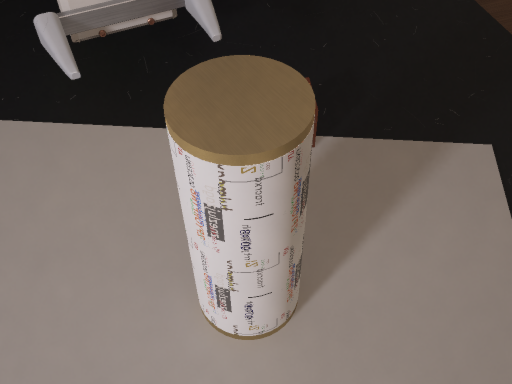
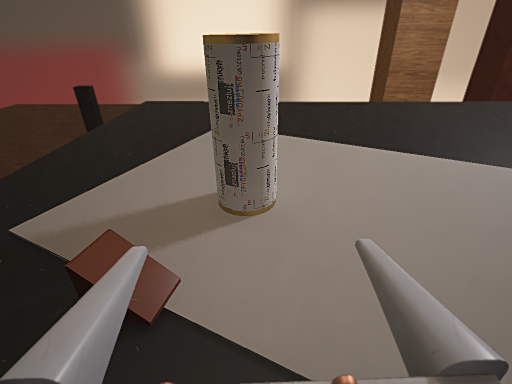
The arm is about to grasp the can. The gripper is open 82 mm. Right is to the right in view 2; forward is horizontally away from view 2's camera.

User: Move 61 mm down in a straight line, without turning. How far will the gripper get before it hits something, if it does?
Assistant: About 30 mm
